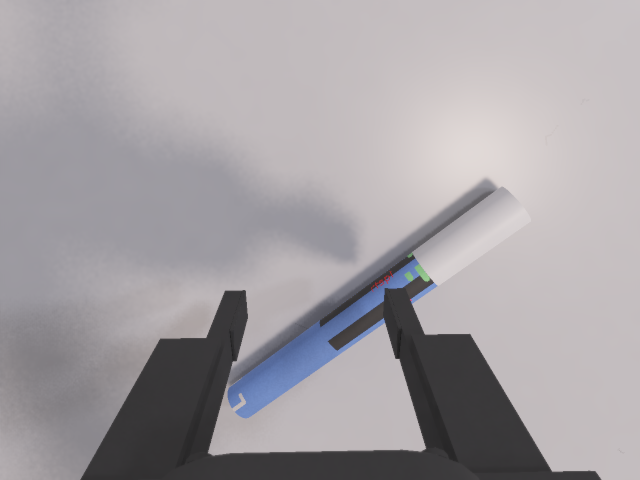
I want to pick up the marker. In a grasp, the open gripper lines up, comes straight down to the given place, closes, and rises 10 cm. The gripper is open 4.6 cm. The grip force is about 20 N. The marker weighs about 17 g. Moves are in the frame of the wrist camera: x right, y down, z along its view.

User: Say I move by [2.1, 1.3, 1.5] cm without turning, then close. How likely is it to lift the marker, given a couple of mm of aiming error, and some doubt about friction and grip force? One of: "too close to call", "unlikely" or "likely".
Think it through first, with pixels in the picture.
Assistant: Open fingertips: [310, 332] and [433, 330]
Their height above the table: 2.2 cm
Way in: clear.
Between the pads: nothing. They close 0.6 cm short of it.
Answer: unlikely

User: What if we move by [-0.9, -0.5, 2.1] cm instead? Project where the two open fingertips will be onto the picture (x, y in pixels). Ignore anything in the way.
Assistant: [234, 283] and [353, 281]
